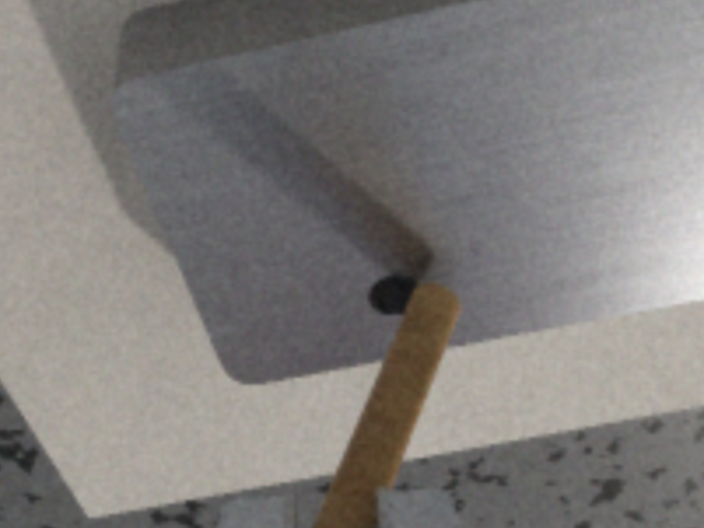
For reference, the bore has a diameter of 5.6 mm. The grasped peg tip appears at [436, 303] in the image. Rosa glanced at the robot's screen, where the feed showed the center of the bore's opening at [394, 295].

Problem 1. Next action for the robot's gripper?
Tilt the grasped peg's tail end 20 deg right and 4 deg farther from the camera, pivoting on its tip. Shift the grasped peg 4.1 mm left. Then guide it straight in.

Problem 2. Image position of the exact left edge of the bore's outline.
[368, 299]

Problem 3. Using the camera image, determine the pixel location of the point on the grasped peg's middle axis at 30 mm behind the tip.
[348, 516]

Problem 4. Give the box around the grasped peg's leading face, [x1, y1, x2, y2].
[411, 283, 460, 323]

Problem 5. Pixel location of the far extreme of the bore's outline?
[397, 315]

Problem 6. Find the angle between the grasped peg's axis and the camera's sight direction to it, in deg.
42 deg

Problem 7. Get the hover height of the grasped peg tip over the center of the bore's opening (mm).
2.4 mm

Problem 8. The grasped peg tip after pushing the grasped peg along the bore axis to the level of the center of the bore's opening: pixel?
[433, 287]

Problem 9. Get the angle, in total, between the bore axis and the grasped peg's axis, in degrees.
20 deg
